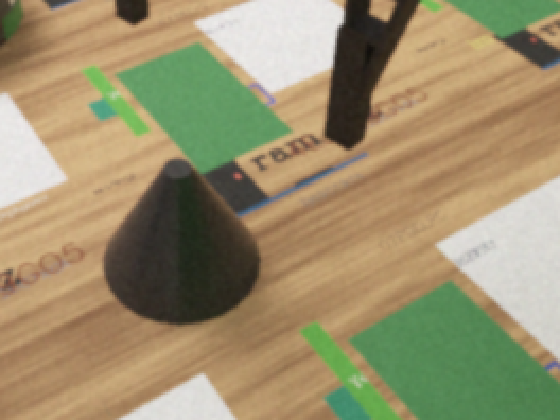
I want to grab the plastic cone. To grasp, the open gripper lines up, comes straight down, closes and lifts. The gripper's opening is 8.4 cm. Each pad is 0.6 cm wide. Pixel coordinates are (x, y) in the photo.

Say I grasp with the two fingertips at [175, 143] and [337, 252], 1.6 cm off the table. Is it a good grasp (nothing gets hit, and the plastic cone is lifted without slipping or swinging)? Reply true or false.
false
